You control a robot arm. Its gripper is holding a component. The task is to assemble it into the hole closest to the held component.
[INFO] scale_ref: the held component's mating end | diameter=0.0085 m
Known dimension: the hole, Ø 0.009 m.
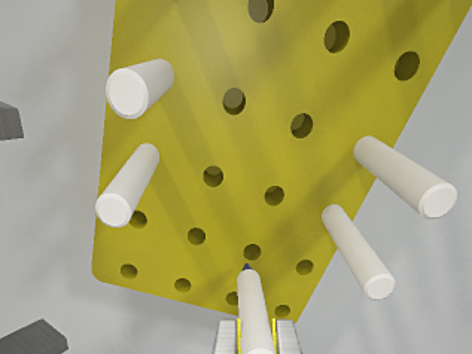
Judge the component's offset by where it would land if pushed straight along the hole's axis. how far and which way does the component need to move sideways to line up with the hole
4 mm right

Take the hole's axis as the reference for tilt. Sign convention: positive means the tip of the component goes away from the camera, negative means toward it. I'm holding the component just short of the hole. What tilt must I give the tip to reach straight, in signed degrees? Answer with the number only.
-9

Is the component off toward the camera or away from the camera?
away from the camera

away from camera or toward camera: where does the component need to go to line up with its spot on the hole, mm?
toward camera, 1 mm
